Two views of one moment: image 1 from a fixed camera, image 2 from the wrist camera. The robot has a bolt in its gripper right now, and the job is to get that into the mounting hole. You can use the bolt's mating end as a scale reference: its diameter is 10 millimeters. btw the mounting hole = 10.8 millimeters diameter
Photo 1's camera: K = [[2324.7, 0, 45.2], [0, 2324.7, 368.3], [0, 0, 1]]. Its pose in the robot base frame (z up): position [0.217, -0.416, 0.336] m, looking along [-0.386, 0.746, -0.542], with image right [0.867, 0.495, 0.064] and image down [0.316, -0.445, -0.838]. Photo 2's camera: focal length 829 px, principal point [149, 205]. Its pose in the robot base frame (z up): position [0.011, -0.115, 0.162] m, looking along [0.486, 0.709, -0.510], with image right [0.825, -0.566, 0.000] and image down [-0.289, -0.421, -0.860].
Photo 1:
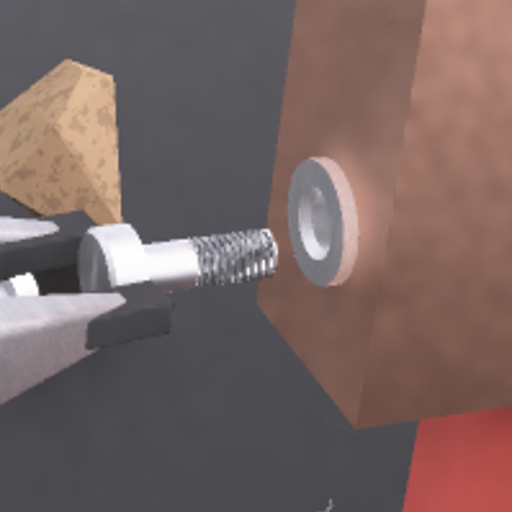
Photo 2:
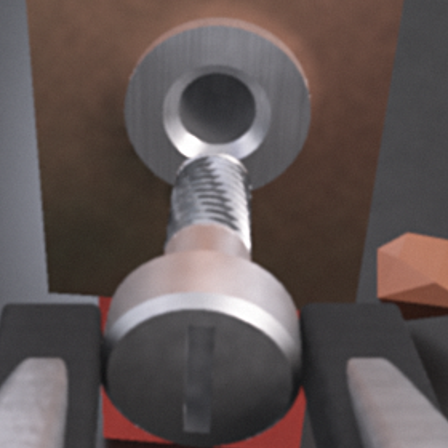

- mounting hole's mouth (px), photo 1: [314, 223]
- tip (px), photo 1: [268, 252]
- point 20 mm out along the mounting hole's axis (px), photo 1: [221, 234]
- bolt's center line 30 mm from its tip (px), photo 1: [126, 272]
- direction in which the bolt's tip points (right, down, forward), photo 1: [0.94, -0.14, 0.32]
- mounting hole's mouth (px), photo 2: [216, 115]
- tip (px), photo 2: [212, 183]
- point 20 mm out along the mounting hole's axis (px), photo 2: [208, 187]
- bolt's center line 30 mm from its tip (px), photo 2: [201, 333]
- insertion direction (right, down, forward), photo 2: [0.11, -0.51, 0.85]
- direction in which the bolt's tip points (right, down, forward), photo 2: [0.10, -0.52, 0.85]
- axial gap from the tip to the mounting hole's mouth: 9.5 mm
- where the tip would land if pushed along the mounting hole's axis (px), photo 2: [215, 150]
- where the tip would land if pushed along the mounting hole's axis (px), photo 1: [311, 247]
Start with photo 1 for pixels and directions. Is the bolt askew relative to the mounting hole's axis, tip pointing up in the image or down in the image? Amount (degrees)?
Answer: up, 1°
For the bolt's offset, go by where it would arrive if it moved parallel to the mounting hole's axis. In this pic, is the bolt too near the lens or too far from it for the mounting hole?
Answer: Too far
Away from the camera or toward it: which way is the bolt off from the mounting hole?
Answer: away
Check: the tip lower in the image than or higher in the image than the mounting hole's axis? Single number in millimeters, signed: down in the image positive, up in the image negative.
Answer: 4.6
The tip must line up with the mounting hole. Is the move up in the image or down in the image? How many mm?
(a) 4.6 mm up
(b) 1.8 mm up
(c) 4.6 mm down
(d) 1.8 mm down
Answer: a
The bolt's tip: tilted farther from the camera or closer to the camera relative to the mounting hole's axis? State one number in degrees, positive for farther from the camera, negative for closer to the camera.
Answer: 0
